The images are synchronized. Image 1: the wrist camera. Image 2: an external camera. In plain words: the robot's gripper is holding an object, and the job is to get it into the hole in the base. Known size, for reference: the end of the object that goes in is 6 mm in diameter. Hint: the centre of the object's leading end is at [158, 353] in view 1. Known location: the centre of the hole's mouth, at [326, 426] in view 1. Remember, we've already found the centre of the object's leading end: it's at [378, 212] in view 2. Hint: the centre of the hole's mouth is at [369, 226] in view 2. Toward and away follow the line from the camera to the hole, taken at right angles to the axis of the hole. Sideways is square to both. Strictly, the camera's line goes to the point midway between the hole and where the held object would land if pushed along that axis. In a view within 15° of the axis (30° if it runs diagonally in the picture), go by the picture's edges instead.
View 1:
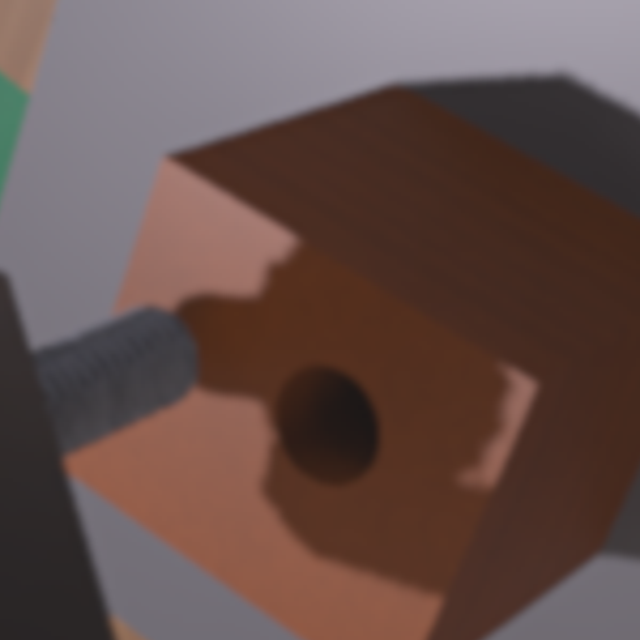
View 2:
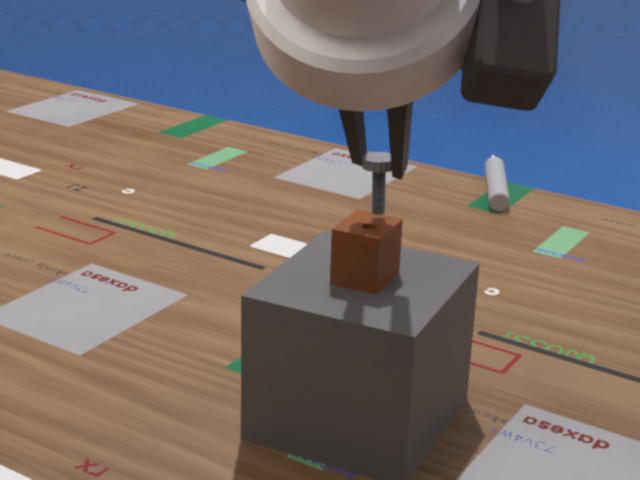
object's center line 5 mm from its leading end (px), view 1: [102, 379]
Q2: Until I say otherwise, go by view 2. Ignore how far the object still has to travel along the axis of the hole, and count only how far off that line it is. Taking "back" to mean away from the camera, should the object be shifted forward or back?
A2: forward
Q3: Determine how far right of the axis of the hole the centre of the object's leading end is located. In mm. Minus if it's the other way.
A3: 3.3
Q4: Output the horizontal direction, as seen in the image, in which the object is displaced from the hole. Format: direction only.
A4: right
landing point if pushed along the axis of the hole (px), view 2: [377, 218]
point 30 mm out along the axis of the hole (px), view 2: [373, 158]
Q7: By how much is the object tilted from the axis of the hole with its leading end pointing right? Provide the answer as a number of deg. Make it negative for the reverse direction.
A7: 1.8
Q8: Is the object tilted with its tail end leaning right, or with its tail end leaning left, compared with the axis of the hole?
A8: left
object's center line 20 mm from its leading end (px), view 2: [379, 168]
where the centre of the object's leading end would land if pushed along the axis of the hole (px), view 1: [187, 341]
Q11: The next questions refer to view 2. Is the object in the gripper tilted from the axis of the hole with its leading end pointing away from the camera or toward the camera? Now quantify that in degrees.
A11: toward, 0.7 degrees
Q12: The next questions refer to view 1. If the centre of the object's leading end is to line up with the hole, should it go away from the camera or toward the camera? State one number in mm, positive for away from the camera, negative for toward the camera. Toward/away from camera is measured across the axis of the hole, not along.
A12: -6.5
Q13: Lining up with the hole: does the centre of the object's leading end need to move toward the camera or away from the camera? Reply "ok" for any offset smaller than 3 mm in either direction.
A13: toward
